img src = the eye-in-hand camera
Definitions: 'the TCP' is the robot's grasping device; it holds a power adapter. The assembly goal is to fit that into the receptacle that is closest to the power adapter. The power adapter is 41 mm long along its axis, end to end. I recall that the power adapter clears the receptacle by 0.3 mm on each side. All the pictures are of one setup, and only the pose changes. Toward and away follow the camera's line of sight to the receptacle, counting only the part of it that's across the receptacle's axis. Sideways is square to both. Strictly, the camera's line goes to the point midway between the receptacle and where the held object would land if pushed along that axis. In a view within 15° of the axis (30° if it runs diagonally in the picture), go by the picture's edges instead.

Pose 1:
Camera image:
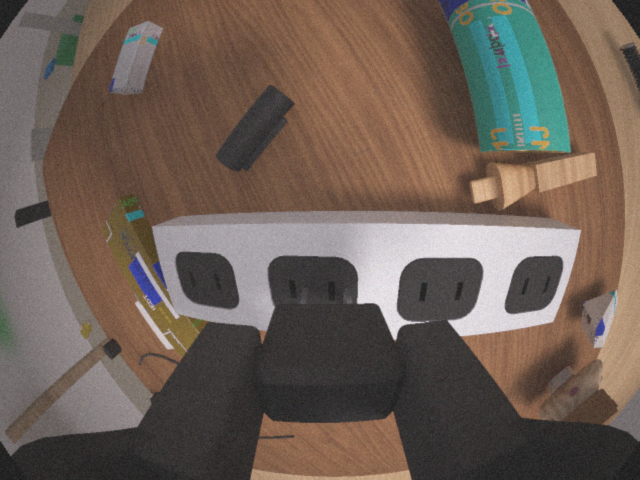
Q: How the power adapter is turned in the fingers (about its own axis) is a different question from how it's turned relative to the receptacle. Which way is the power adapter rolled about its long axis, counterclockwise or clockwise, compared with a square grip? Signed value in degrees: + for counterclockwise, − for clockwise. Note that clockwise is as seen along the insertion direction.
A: 0

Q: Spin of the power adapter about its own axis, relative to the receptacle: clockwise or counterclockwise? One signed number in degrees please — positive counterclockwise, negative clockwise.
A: -2

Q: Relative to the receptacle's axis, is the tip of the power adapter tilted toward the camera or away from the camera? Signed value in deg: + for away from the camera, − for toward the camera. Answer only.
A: 6
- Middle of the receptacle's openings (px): (311,290)
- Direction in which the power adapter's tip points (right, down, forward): [0.00, -0.25, 0.97]

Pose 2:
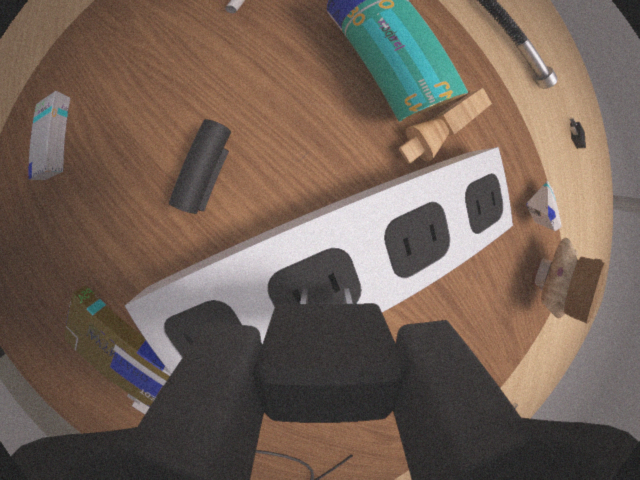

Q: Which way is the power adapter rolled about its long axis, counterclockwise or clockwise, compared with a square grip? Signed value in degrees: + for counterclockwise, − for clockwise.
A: 0

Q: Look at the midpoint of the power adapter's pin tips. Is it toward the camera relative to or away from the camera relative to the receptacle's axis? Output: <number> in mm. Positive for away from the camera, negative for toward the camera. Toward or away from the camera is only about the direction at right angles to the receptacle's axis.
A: 2

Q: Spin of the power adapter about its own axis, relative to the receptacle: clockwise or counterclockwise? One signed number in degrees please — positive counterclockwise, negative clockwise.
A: -21
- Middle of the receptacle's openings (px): (316,291)
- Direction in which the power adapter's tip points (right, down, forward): [0.00, -0.25, 0.97]

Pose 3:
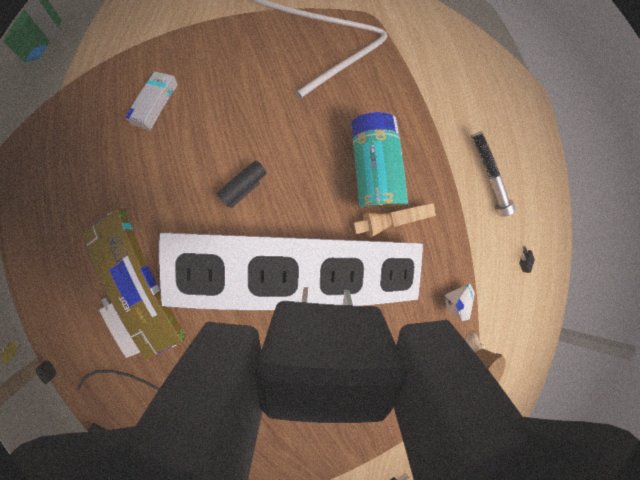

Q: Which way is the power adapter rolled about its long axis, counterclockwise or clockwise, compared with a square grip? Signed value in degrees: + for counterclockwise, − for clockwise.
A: -5

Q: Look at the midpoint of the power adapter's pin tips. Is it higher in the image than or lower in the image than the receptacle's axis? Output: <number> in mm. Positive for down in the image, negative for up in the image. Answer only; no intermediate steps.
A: -5

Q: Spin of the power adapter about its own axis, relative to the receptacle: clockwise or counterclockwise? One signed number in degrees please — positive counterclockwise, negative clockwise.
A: 0

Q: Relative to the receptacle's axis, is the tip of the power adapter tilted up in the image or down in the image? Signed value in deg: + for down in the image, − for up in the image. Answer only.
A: -13
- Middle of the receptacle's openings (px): (273,276)
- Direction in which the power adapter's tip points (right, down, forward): [0.00, -0.25, 0.97]

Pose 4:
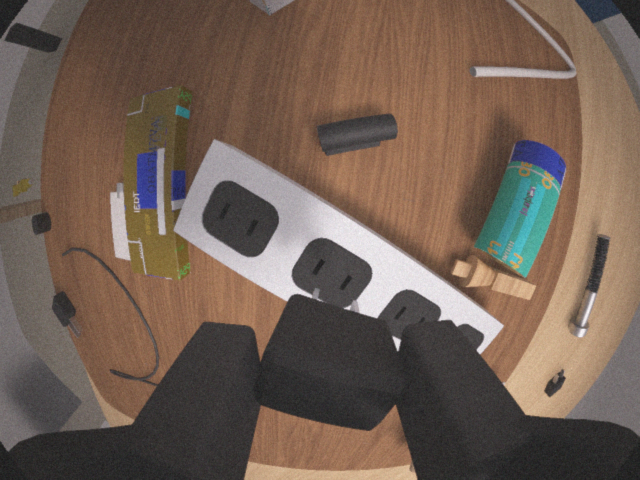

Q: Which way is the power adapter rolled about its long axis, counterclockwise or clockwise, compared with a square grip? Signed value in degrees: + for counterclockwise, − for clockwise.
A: -18

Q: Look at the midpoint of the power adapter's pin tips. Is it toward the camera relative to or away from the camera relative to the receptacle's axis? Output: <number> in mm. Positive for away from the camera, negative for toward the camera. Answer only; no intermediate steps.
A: 2

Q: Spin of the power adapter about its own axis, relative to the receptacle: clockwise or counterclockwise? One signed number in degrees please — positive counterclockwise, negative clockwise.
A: 14

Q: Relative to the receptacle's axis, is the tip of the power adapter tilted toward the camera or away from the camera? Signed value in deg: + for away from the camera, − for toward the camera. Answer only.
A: 4
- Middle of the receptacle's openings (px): (332,275)
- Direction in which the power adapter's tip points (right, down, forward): [0.07, -0.18, 0.98]
